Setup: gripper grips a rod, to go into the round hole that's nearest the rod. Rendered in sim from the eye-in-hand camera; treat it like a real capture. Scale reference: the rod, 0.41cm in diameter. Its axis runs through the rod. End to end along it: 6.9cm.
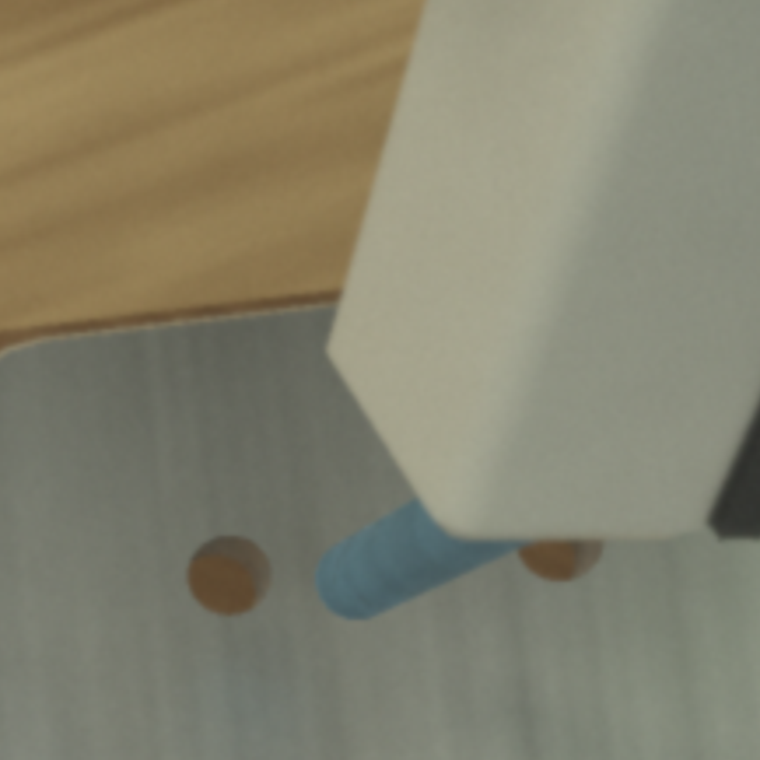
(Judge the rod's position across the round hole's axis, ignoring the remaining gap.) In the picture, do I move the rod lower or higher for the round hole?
Move it higher in the picture.
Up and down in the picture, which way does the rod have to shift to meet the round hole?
Up
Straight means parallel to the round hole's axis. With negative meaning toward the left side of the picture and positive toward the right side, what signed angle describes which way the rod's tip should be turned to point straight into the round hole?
+8.3°
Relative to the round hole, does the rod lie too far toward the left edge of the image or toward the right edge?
It lies too far toward the right edge.
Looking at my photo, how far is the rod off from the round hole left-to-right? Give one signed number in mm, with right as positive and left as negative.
+4 mm
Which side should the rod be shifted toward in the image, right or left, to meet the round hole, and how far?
Left, 4 mm
